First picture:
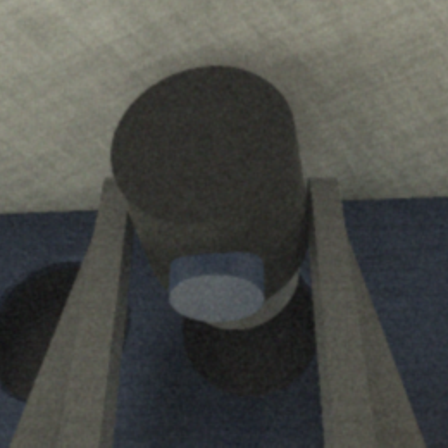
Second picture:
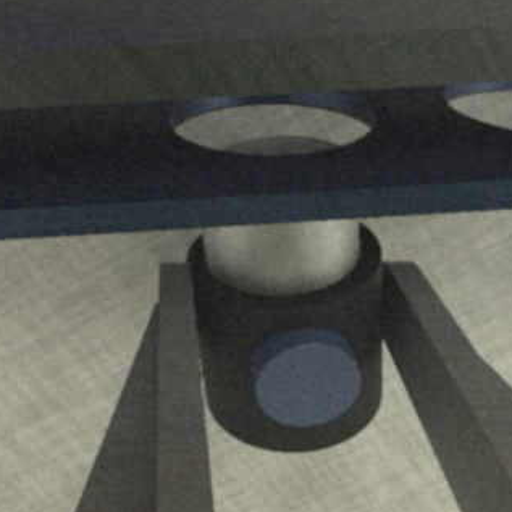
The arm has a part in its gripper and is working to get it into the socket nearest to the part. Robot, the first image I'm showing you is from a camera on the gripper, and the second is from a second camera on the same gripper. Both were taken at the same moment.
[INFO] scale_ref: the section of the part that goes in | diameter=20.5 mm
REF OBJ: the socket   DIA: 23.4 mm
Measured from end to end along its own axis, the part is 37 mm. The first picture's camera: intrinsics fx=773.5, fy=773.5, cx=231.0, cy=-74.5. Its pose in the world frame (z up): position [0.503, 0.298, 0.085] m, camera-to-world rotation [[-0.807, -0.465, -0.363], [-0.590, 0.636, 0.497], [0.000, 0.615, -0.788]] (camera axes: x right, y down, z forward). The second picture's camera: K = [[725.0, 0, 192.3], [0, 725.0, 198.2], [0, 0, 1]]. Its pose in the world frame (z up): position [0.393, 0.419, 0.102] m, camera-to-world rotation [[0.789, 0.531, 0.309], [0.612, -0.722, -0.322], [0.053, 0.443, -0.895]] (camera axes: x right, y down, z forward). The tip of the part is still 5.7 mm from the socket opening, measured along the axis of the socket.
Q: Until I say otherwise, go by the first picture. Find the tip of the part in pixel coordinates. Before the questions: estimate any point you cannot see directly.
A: x=239, y=270
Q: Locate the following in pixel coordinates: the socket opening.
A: x=250, y=318
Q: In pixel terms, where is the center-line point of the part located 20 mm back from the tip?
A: x=220, y=203
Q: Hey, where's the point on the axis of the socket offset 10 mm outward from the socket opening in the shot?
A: x=247, y=289
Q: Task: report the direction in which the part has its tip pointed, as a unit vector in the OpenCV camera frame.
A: [0.15, 0.78, 0.61]
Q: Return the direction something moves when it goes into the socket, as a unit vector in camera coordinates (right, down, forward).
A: [0.07, 0.79, 0.61]
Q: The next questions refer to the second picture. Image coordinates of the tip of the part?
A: x=275, y=165
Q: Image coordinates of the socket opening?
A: x=270, y=139
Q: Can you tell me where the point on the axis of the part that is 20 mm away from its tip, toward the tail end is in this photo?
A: x=285, y=294
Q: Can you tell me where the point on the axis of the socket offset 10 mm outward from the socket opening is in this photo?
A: x=270, y=215
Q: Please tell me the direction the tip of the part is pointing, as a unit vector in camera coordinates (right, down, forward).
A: [-0.12, -0.89, -0.45]
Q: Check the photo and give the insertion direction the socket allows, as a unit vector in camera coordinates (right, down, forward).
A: [-0.04, -0.89, -0.45]
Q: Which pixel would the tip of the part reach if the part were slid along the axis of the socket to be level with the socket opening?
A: x=275, y=122
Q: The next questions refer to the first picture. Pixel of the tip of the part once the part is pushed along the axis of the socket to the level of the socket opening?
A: x=241, y=286
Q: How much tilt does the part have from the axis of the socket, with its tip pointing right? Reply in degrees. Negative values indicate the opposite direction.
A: 4.7
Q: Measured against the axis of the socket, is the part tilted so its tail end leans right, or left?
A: Left
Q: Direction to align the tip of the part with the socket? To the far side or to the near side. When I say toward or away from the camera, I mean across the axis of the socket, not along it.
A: Near side
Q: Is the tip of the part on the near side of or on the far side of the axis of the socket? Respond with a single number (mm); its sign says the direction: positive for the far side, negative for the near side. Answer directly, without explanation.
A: 5.6
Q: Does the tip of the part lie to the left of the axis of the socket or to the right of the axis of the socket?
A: Left
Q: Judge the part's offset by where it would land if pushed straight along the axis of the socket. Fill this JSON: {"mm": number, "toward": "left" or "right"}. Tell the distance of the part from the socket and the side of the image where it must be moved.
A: {"mm": 0.9, "toward": "right"}
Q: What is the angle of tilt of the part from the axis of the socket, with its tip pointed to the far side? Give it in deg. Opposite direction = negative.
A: -0.5
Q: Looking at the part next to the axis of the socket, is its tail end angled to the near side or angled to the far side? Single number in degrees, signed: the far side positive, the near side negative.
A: 0.5
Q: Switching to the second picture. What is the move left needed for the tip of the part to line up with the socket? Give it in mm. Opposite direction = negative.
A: 0.5
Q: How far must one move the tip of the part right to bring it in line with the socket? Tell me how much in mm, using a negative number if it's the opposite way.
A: -0.5
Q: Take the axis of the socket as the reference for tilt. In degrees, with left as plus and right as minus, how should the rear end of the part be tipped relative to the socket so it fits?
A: +4.7°
